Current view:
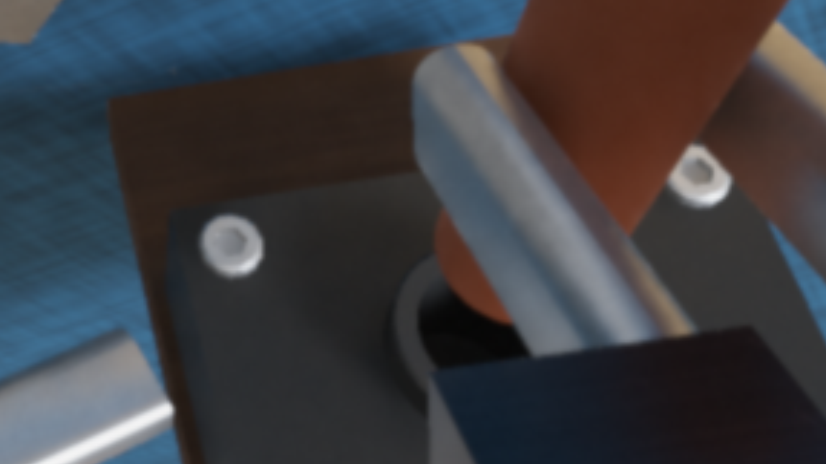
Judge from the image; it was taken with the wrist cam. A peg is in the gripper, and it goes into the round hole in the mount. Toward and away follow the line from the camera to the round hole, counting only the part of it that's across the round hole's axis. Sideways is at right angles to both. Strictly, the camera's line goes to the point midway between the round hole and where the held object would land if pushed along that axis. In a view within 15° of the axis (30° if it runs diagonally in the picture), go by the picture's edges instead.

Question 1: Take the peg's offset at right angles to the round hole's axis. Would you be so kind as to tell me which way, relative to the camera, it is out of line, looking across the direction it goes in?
Toward the camera
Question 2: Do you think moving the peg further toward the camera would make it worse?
Yes
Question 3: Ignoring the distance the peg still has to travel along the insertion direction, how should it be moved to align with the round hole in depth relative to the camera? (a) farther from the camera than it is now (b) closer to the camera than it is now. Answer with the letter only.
a
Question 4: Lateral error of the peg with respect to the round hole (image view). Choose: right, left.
Left
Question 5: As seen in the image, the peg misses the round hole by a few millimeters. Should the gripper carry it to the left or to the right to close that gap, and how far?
To the right, 1 mm
